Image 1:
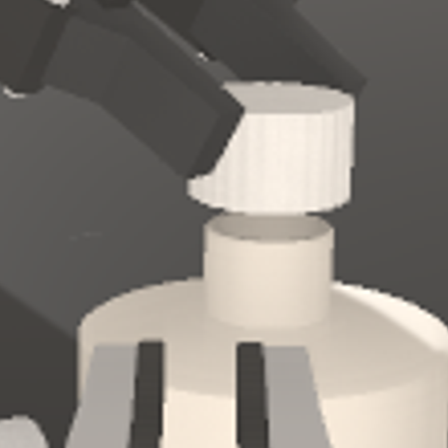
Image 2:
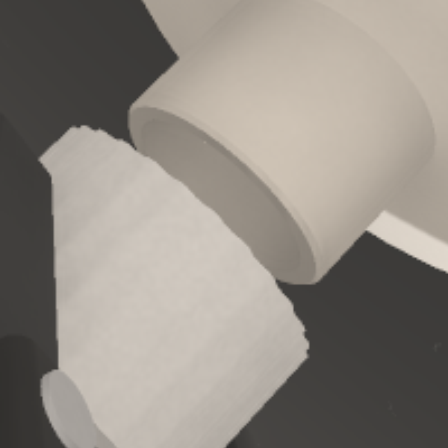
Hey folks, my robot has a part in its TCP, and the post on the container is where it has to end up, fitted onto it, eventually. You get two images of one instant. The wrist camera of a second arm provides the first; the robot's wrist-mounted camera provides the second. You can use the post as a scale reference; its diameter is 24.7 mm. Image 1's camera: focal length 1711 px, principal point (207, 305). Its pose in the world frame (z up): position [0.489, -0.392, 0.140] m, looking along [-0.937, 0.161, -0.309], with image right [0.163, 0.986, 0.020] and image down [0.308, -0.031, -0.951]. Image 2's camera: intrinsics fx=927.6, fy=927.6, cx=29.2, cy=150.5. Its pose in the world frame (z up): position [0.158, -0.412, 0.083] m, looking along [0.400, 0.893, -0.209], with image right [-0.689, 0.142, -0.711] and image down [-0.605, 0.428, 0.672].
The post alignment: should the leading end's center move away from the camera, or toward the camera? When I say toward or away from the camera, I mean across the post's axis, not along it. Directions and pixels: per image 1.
toward

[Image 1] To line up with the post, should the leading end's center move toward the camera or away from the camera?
toward

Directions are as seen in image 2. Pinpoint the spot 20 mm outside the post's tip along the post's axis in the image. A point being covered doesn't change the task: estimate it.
(74, 343)

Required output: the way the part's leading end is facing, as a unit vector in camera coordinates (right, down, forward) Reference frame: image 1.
[-0.02, 0.95, 0.31]

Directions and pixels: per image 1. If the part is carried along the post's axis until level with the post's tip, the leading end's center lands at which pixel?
(268, 224)

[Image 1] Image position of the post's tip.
(269, 225)

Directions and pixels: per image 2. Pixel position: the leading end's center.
(179, 244)

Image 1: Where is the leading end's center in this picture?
(269, 193)

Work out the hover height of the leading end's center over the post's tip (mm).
6.2 mm

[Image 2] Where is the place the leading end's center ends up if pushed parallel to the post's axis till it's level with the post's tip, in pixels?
(222, 200)

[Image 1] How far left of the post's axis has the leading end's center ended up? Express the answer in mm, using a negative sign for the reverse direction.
0.3

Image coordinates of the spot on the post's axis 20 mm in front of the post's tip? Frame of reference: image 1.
(272, 122)

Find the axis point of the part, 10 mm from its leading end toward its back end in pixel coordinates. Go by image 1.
(270, 141)

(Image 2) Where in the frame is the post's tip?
(216, 197)

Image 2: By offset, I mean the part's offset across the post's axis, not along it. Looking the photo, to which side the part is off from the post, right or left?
Right

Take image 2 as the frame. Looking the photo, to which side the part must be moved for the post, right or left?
Left
